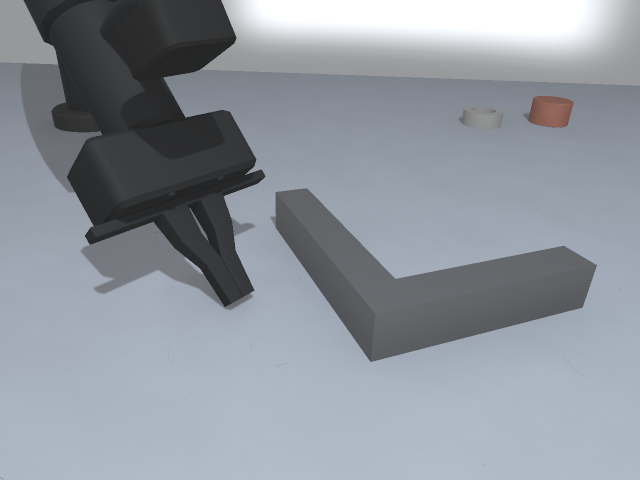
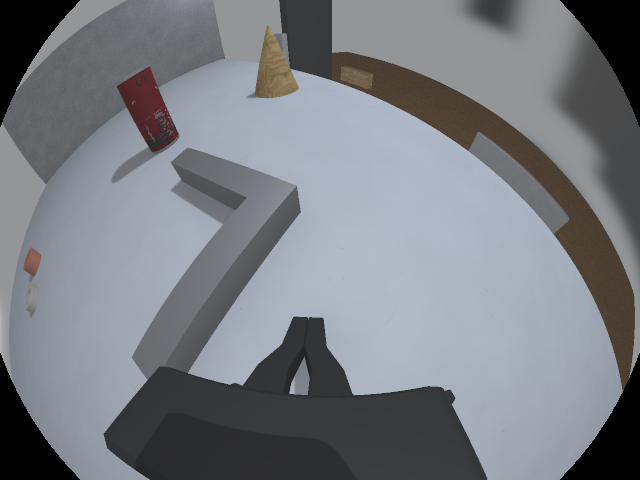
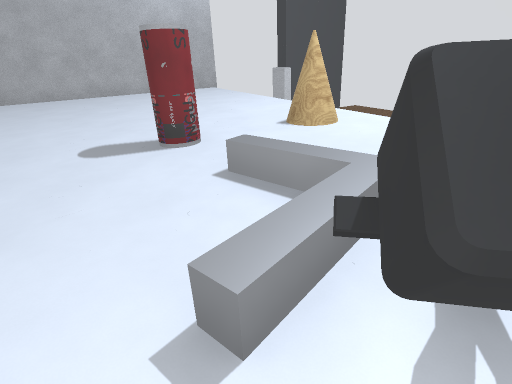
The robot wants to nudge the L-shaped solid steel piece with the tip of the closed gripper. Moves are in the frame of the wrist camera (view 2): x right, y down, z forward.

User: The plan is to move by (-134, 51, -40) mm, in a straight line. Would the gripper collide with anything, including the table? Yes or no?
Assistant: Yes
